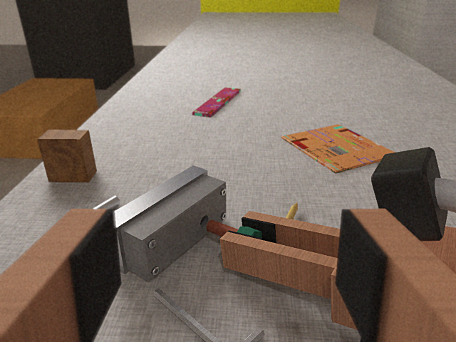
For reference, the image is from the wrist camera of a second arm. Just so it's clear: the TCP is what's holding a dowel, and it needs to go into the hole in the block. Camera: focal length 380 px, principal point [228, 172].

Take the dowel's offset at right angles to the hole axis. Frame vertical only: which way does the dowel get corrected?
Toward the top
